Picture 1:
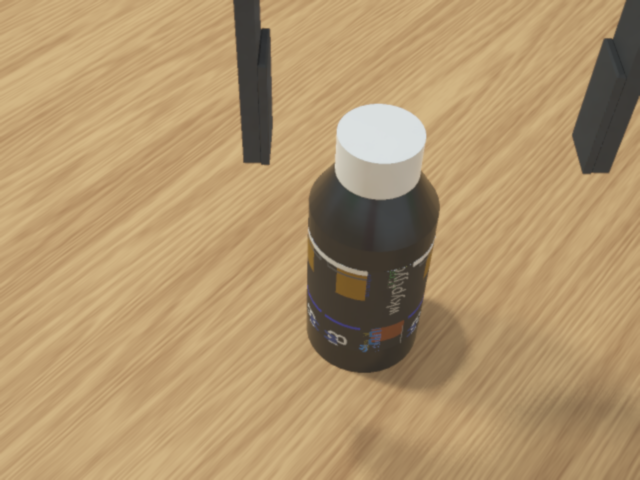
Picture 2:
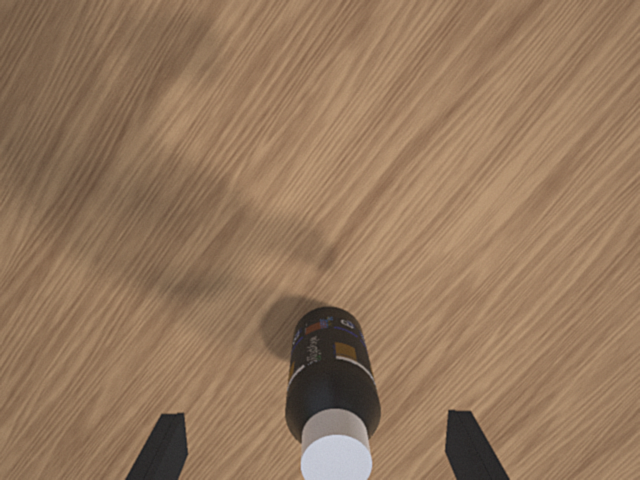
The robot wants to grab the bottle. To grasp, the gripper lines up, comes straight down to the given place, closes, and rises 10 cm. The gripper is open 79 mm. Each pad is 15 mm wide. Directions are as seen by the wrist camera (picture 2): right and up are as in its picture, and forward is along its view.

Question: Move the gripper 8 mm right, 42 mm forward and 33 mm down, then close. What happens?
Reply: It's held firmly, and lifts cleanly.
